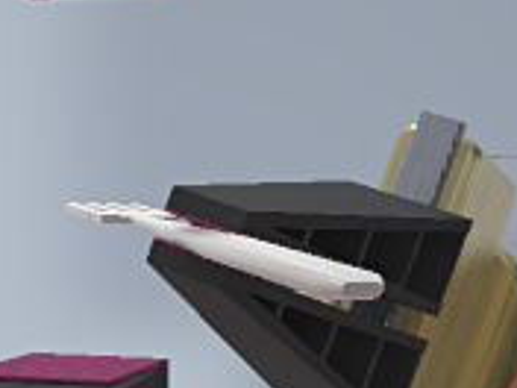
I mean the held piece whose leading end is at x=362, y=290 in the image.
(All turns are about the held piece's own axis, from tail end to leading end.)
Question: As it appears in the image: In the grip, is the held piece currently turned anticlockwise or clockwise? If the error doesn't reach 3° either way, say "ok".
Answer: Anticlockwise
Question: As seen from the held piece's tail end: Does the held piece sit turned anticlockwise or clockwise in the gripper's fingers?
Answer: Clockwise
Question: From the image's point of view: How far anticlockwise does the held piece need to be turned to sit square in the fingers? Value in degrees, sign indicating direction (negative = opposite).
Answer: -19.2
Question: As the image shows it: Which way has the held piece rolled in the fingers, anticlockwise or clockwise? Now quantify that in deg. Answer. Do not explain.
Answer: Anticlockwise, 19.2°
